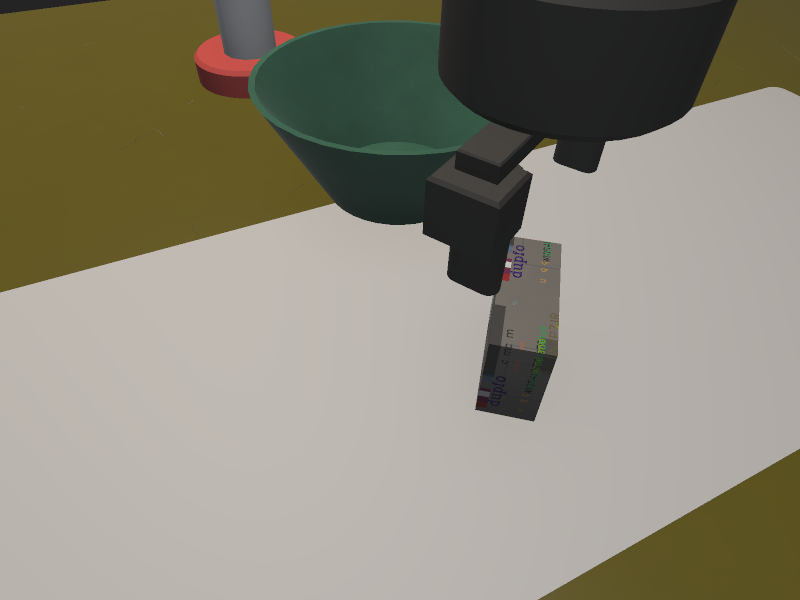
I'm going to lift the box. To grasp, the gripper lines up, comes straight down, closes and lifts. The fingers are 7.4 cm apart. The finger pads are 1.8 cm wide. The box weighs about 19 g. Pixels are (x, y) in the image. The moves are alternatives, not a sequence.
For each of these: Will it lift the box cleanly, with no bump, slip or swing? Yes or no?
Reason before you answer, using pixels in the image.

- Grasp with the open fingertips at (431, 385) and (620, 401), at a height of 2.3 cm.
Way in: clear.
The fingers overlap it by 2.2 cm from their tips.
Width at the pads: 2.4 cm
Once gripped, the pads press on it about 5° from head-on.
Weight: about 19 g
Center of mass: (519, 325), 3.2 cm horizontally from the middle of where it's gripped
The pads can hold that.
Answer: Yes

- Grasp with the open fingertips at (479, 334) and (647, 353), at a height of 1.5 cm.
Way in: clear.
The fingers overlap it by 3.0 cm from their tips.
Width at the pads: 2.5 cm
Once gripped, the pads press on it head-on.
Weight: about 19 g
Center of mass: (519, 325), 0.1 cm horizontally from the middle of where it's gripped
The pads can hold that.
Answer: Yes

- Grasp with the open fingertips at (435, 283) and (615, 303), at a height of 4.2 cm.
Way in: clear.
The fingers overlap it by 0.3 cm from their tips.
Width at the pads: 2.5 cm
Once gripped, the pads press on it head-on.
Weight: about 19 g
Center of mass: (519, 325), 0.1 cm horizontally from the middle of where it's gripped
The pads can hold that.
Answer: Yes
